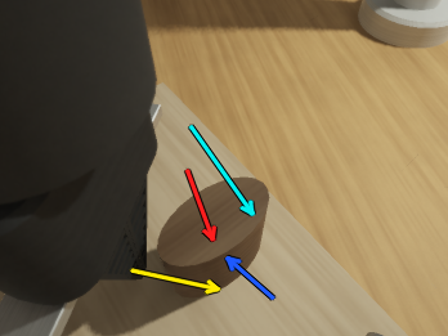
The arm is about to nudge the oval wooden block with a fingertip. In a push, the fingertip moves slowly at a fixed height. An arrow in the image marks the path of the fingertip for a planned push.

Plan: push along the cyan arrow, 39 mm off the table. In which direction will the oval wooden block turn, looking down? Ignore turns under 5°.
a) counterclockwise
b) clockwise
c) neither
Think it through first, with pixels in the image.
The push goes from (191, 127) to (252, 213).
In the image, it goes mostly down.
The center of mass is at (216, 239). Projected to the push's height, it's at (215, 224).
The push's line passes right of the center of mass.
Pushing down, right of the center of mass, turns it clockwise.
Answer: b
